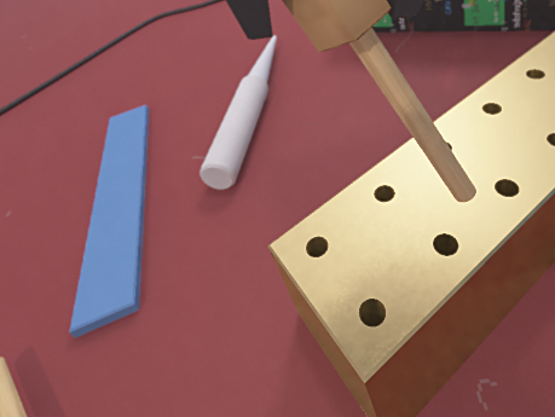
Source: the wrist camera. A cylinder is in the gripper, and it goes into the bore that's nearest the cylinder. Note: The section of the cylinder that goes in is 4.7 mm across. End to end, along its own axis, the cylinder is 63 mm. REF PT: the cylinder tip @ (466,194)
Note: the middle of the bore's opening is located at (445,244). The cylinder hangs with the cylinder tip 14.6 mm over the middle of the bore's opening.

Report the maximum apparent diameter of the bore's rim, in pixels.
26 px
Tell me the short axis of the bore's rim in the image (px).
22 px
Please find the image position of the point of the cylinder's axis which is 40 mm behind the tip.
(365,42)
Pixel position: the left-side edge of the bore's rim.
(432,243)
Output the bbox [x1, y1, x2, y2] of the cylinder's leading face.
[457, 187, 474, 202]
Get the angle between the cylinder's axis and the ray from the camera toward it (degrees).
46°
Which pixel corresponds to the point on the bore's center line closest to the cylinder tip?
(441,201)
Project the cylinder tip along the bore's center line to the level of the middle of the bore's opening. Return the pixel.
(468,238)
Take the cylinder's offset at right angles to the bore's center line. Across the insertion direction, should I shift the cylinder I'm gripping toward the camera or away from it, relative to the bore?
I should shift it toward the camera.
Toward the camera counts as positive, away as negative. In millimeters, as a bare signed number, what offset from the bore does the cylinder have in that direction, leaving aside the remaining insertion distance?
-2
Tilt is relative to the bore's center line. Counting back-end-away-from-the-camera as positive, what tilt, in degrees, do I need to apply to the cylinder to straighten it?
-3 degrees
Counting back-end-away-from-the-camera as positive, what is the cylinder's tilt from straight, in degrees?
3 degrees
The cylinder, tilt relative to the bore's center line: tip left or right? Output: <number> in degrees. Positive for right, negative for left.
22
